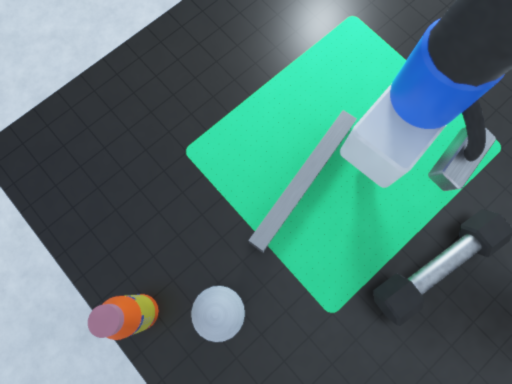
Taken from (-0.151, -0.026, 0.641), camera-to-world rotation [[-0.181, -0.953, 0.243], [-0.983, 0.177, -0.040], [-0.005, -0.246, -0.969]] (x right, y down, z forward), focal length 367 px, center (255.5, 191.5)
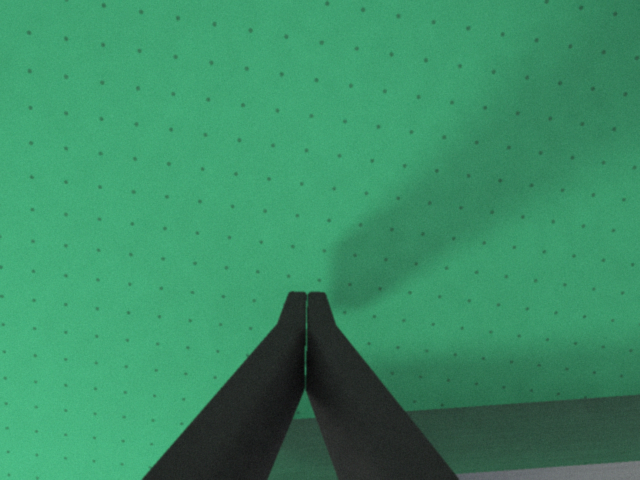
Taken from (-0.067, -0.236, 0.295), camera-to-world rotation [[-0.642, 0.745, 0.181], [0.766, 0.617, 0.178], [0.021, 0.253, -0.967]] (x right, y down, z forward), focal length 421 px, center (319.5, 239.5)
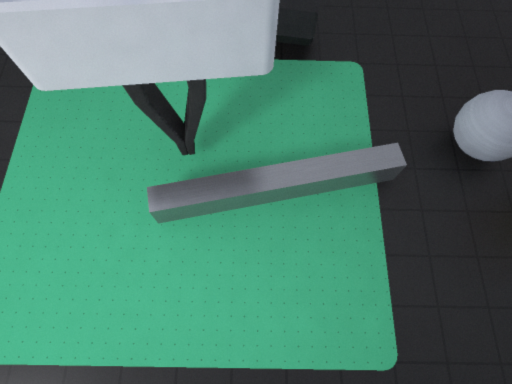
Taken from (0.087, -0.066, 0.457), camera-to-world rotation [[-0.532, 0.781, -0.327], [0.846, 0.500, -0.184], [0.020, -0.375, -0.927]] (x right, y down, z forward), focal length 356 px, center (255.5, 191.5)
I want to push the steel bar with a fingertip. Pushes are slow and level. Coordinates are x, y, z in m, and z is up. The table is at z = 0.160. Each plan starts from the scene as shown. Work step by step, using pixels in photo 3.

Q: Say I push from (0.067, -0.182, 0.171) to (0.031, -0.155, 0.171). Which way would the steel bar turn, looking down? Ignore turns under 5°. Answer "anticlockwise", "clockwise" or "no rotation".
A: Center of mass: (278, 183)
Path: (142, 232) to (194, 214)
The line of the push goes through the center of mass.
That leaves almost no lever to turn it.
Answer: no rotation

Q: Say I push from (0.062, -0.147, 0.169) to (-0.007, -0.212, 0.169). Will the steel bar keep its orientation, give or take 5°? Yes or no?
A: Center of mass: (278, 183)
Path: (181, 250) to (168, 149)
Looking along the push, its line passes 0.090 m left of the center of mass.
Pushing on the left turns it clockwise.
Answer: No
